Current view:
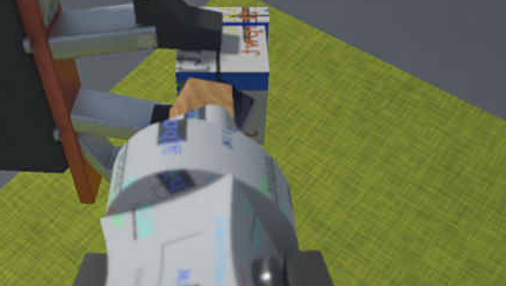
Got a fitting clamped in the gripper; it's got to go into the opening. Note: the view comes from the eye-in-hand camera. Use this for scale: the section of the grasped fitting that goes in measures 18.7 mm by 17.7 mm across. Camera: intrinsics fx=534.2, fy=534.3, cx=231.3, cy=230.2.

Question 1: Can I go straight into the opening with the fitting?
Not yet. Swing the fitting's rear end 4 degrees farther from the camera, pivoting on its tip. Twist it 24 degrees clockwise, as seen from its rear end. Move the fitting 5 mm right and 11 mm farther from the camera. Then push it straight in.
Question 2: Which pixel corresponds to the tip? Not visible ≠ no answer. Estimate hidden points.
(204, 104)
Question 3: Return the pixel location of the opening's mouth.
(222, 110)
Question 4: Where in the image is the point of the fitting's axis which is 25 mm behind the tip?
(204, 163)
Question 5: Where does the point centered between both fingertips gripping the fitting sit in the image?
(204, 266)
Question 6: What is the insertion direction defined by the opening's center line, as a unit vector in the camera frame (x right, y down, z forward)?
[-0.02, -0.79, 0.62]
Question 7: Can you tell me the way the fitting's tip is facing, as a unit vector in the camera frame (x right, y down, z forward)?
[-0.03, -0.74, 0.67]
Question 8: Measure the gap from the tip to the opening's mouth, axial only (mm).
10
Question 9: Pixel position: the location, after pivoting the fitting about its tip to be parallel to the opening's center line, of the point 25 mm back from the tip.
(204, 168)
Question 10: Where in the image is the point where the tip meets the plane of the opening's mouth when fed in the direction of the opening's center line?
(205, 81)
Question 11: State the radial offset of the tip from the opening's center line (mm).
12
